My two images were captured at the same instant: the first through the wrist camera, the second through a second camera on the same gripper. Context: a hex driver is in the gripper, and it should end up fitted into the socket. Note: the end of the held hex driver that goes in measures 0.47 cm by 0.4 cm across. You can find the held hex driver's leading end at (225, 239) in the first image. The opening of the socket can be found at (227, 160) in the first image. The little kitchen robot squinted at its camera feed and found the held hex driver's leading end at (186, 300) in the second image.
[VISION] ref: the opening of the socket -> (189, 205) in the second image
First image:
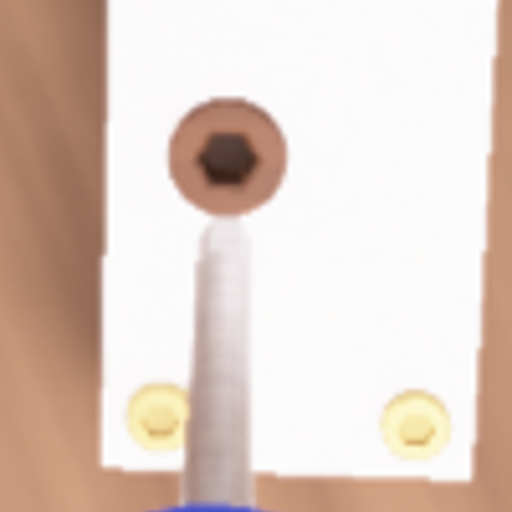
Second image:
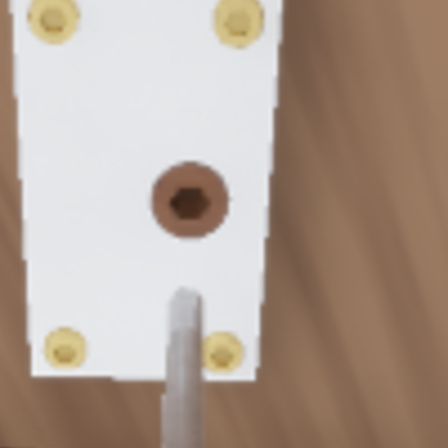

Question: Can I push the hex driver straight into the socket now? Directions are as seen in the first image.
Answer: Yes. It's lined up and straight, so push it straight in.
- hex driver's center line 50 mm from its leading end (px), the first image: (218, 456)
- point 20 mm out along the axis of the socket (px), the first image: (225, 220)
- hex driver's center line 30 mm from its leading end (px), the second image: (182, 437)
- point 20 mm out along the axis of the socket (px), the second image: (187, 278)
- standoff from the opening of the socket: 26 mm
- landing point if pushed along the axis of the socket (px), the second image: (189, 205)
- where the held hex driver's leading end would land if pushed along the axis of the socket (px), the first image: (227, 160)
